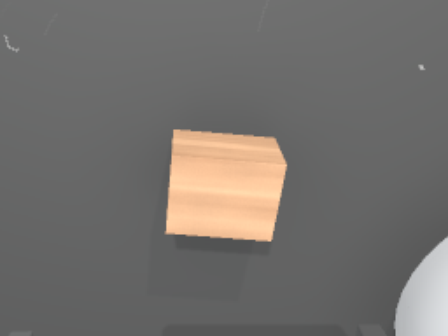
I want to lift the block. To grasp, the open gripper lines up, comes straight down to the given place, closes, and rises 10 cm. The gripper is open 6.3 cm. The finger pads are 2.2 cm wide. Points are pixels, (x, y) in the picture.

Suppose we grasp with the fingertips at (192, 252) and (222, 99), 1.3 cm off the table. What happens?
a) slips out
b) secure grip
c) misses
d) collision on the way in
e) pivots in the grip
b
